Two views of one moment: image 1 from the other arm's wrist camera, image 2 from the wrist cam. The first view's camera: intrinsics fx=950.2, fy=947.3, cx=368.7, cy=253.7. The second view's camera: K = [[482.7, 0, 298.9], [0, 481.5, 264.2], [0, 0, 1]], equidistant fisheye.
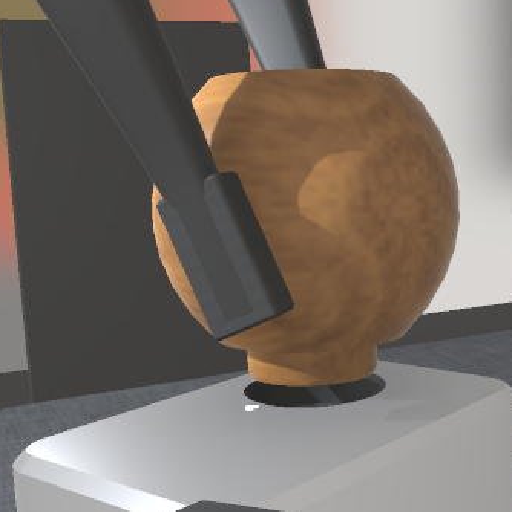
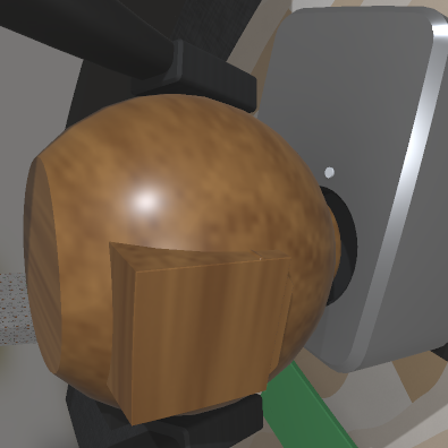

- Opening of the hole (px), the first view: (315, 386)
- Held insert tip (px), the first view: (313, 372)
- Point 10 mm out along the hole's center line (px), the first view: (312, 326)
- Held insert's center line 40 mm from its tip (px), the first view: (304, 125)
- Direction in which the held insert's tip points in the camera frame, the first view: [0.03, 1.00, 0.09]
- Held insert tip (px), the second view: (302, 244)
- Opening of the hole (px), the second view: (312, 246)
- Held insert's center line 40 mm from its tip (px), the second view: (88, 261)
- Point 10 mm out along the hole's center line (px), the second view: (270, 247)
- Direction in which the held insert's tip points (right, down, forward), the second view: [0.76, -0.08, 0.64]
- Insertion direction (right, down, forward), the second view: [0.77, -0.03, 0.64]
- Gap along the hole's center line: 0.0025 m
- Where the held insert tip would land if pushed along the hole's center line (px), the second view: (312, 244)
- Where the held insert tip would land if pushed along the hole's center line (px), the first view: (313, 387)

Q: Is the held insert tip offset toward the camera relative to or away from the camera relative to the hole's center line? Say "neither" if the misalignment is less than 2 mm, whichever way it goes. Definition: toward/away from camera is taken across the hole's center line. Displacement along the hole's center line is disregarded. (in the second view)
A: neither

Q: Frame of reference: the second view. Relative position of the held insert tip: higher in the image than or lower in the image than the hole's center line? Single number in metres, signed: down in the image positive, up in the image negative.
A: -0.0003
